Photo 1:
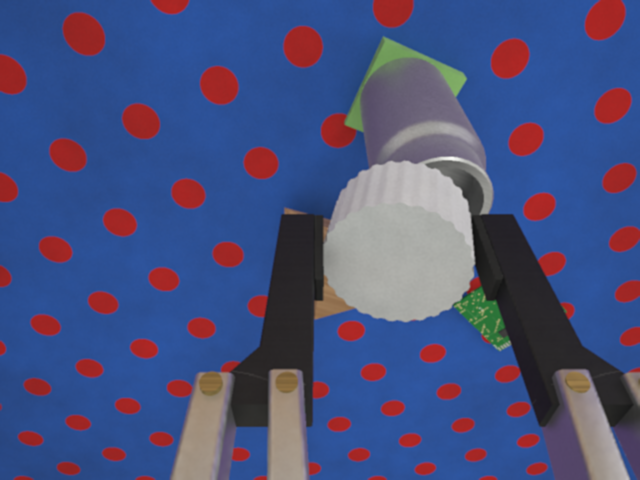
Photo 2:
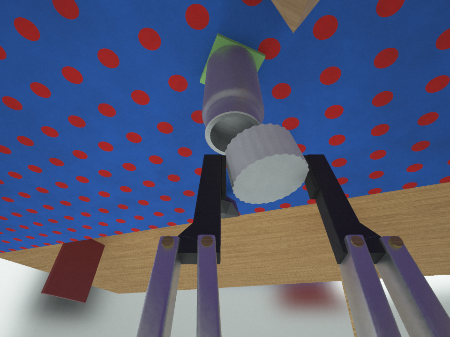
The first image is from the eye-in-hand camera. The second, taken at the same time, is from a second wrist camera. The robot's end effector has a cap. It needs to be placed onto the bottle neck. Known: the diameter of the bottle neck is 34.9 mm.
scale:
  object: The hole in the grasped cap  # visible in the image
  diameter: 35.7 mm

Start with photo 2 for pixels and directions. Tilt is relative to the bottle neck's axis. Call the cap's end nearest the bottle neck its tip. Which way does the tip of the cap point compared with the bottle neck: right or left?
Left
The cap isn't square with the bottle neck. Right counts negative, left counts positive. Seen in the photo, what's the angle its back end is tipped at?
-11°
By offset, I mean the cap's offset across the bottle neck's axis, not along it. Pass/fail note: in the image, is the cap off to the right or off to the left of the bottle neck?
Off to the right
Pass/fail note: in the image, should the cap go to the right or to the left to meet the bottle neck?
To the left
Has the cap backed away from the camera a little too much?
Yes
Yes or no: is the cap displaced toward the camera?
No
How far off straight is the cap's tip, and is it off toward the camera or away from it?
3°, toward the camera
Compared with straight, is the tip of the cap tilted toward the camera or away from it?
The tip is tilted 3° toward the camera.
